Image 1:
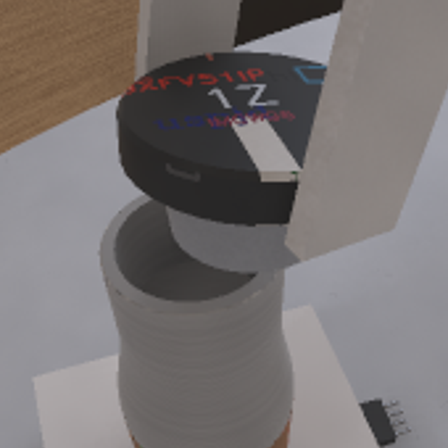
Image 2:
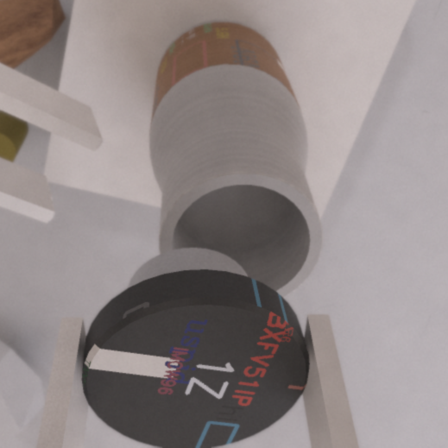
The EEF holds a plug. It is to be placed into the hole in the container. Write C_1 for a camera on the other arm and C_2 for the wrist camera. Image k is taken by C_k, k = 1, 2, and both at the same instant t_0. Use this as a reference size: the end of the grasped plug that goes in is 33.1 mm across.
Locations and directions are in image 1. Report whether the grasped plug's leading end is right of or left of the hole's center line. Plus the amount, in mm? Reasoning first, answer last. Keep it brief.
Leading end at x=247, y=221, hole at x=192, y=240
Gap along the axis ≈ 12.9 mm
Pushed straight in, it lands at x=247, y=266
Its miss has a component of 53.8 px right
Scale that way ≈ 4.77 px/mm
Offset = 53.8 / 4.77 = 11.3 mm
Answer: Right, 11.3 mm

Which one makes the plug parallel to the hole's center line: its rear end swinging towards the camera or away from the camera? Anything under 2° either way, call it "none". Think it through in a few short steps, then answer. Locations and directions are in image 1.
If it were straight, the plug would be seen about 46° from end-on
It's seen about 53° from end-on
Its rear end leans 53 - 46 = 7° away from the camera, so its leading end points towards the camera
Answer: Towards

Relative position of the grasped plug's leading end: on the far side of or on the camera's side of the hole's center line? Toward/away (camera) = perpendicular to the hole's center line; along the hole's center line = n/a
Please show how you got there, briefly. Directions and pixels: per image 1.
Image 1: leading end at x=247, y=221, hole at x=192, y=240
Image 2: leading end at x=188, y=296, hole at x=240, y=245
Let g be the gap along the axis, d the offset away from image 1's camera, and s the offset to the right in image 1
s ≈ 11.3 mm
In image 1 it looks 2.7 mm out along the axis: 0.71 g + 0.71 d - 0.04 s = 2.7
In image 2 it looks -13.5 mm across the axis (right is positive): 0.79 d - 0.61 s = -13.5
Solving: g = 12.8 mm, d = -8.4 mm
Answer: Camera's side
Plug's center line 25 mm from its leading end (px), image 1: x=256, y=104
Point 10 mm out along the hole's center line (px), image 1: x=189, y=206
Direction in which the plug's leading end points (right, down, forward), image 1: [-0.10, 0.63, 0.77]
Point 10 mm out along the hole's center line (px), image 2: x=243, y=269
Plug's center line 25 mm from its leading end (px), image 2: x=197, y=381
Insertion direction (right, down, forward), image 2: [-0.01, -0.51, 0.86]
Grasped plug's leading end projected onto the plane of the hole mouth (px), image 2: x=188, y=264
